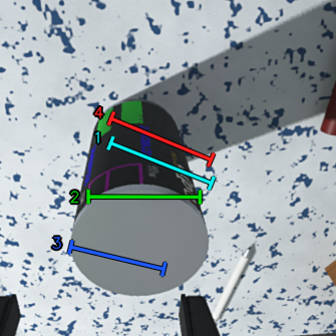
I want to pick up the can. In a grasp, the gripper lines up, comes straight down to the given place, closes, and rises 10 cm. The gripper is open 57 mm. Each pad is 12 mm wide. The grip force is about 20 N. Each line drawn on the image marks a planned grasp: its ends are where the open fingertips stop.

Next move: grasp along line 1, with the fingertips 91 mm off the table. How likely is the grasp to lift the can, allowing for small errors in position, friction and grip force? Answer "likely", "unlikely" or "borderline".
unlikely
